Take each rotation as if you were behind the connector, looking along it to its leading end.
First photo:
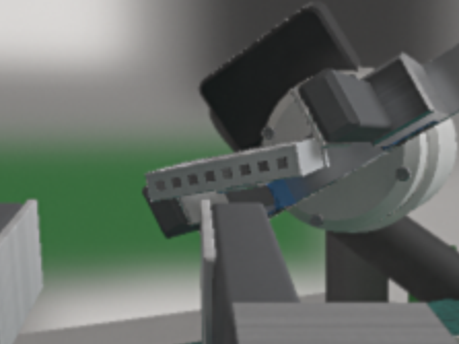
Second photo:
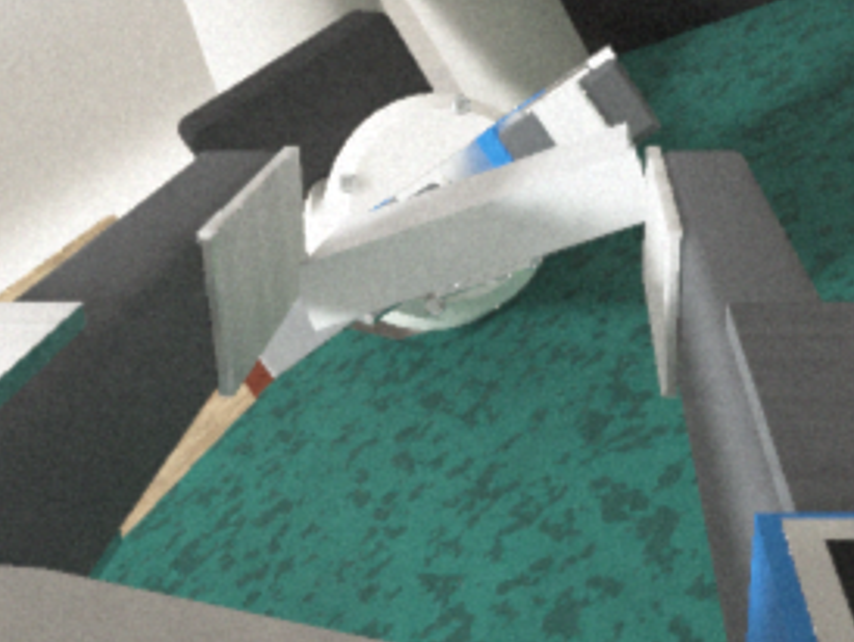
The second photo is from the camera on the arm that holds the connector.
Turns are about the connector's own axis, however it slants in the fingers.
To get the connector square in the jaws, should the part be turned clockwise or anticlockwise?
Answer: Clockwise
